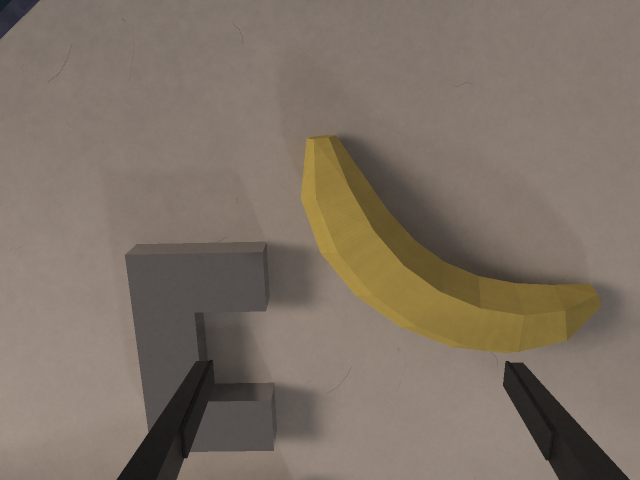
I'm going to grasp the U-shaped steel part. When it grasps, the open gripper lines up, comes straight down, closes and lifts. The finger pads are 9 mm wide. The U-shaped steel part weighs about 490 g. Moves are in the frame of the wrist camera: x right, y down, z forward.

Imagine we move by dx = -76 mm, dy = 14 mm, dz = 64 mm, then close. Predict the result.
The fingers miss it, and close on air.

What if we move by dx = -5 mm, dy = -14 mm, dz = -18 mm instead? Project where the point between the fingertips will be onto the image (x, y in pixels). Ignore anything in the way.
(346, 335)

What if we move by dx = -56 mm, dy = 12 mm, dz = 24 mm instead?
(194, 390)
